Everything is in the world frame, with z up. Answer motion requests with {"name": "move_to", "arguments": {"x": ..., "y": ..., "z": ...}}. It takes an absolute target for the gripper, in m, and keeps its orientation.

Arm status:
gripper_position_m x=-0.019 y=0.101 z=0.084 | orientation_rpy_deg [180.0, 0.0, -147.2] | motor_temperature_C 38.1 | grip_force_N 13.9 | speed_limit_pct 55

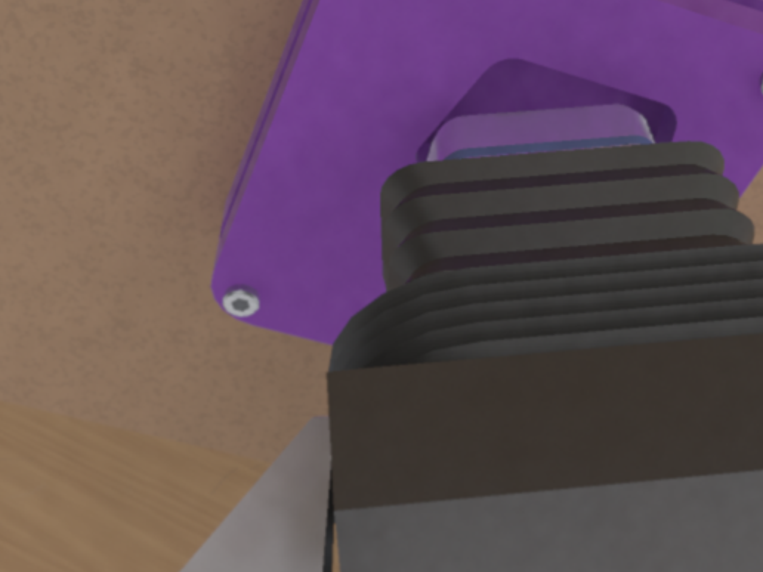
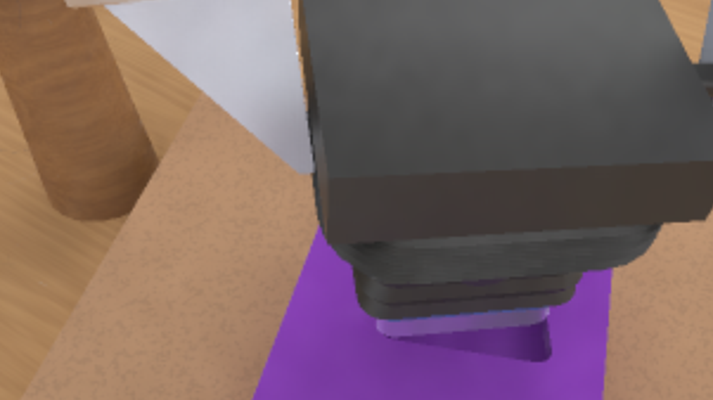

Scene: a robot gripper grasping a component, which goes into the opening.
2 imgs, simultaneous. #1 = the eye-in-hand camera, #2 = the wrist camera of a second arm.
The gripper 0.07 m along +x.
{"name": "move_to", "arguments": {"x": 0.051, "y": 0.101, "z": 0.084}}
